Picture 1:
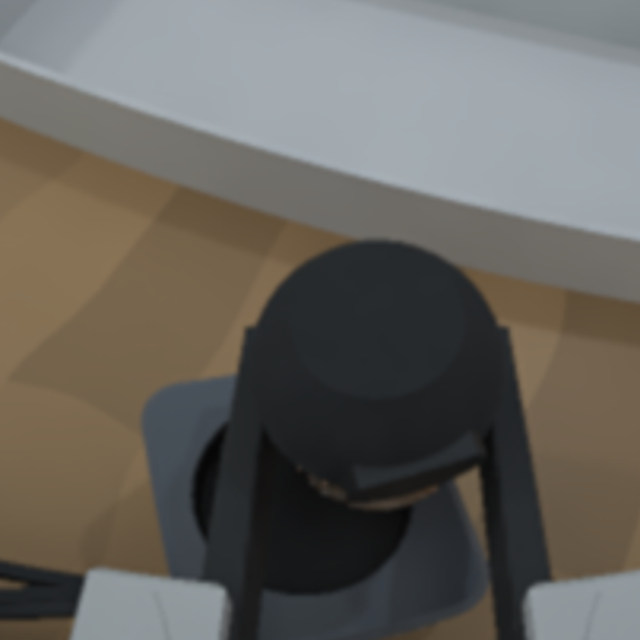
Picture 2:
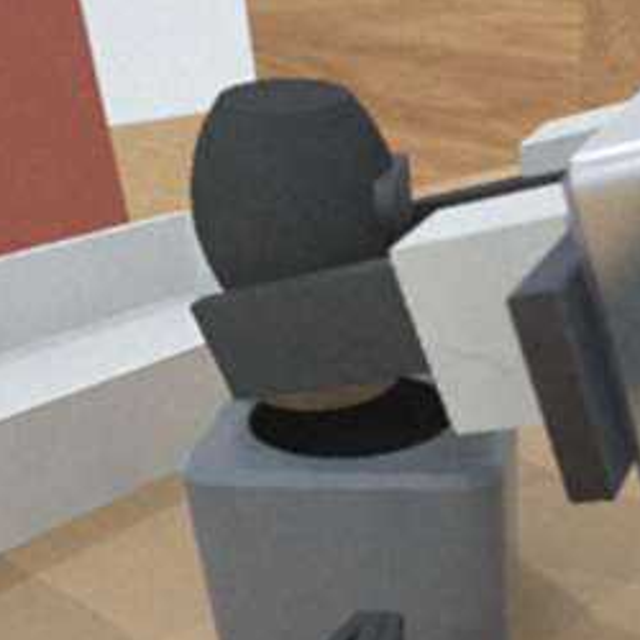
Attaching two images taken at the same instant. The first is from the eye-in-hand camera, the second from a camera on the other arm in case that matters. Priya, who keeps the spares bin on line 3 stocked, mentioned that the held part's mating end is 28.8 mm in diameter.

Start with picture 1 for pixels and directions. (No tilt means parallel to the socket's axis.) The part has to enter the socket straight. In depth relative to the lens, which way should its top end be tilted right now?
Away from the lens
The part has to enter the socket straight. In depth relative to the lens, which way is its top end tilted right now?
Toward the lens
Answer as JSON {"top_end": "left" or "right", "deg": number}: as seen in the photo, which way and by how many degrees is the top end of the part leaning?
{"top_end": "left", "deg": 4}
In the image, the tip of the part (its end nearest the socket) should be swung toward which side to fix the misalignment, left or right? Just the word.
left
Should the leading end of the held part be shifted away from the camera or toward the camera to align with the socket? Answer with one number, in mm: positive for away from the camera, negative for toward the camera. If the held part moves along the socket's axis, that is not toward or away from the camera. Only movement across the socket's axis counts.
-13.2
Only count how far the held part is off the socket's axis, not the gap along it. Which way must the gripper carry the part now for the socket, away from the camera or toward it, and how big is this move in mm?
Toward the camera, 13.2 mm.
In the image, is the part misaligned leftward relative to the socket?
No
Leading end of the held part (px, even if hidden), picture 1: (377,425)
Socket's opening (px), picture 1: (302,493)
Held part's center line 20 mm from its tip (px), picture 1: (377,387)
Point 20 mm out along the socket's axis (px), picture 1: (302,461)
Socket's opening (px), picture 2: (353,412)
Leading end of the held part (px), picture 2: (321,370)
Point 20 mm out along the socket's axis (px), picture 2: (340,290)
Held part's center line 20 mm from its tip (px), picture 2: (306,257)
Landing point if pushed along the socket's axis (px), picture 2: (322,377)
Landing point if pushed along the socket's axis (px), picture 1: (376,428)
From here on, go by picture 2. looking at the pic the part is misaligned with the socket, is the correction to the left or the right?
to the right
